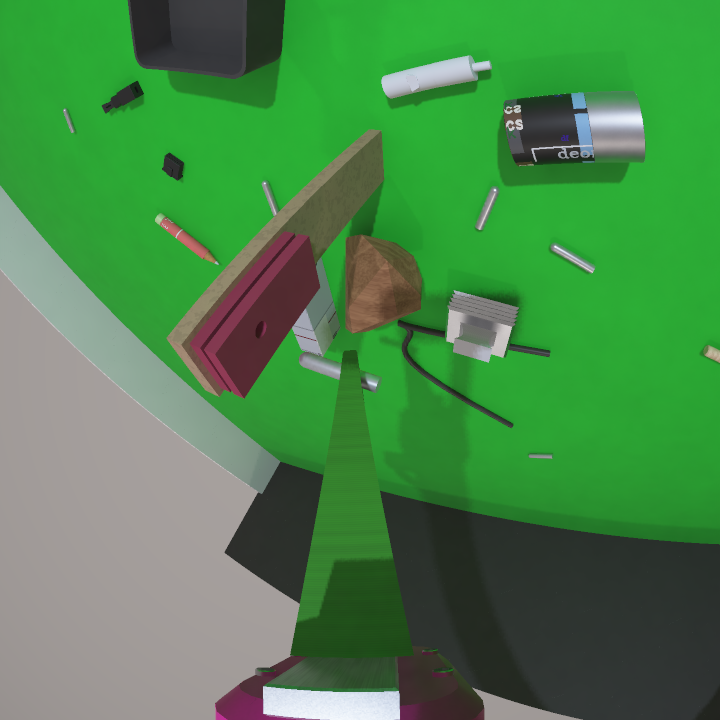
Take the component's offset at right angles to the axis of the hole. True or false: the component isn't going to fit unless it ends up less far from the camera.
True
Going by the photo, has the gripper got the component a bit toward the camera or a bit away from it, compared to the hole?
A bit away from the camera, 10 mm.
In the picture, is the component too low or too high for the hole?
It's too low in the picture.
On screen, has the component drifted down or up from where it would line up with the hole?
Down
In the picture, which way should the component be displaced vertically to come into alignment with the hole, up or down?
Up
